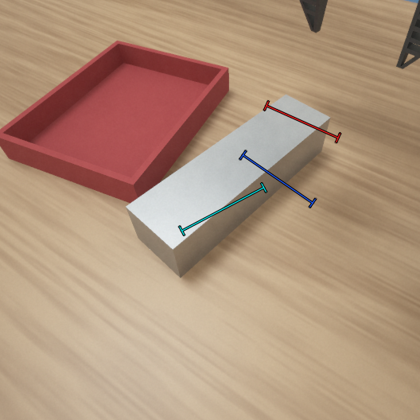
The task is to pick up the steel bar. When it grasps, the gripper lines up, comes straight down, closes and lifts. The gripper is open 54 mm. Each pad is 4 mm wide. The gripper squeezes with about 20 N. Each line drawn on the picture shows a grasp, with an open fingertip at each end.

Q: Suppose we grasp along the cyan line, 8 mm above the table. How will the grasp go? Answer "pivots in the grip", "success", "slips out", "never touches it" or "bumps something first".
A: bumps something first
